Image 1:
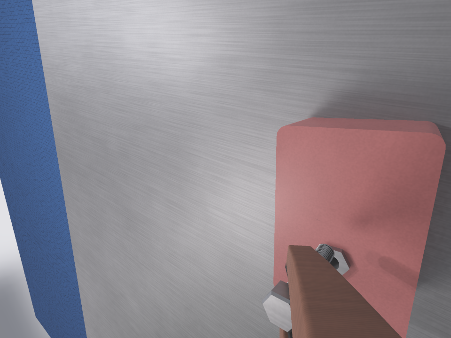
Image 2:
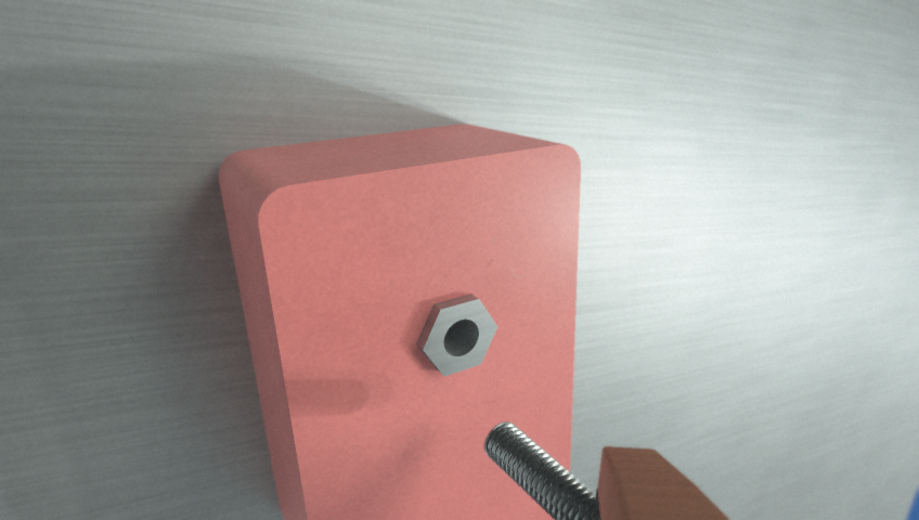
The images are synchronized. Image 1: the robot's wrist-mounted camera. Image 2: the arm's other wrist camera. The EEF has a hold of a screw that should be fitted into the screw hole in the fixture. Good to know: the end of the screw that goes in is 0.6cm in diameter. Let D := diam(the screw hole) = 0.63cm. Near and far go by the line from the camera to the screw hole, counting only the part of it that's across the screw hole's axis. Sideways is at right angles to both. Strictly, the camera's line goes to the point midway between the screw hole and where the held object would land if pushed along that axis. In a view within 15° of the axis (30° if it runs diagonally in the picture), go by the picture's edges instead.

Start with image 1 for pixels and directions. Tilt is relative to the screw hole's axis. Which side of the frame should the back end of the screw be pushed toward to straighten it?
Right
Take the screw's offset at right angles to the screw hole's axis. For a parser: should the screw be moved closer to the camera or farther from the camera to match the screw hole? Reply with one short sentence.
It should be moved farther from the camera.
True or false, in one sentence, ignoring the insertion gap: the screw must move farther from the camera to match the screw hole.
True, it must move farther from the camera.
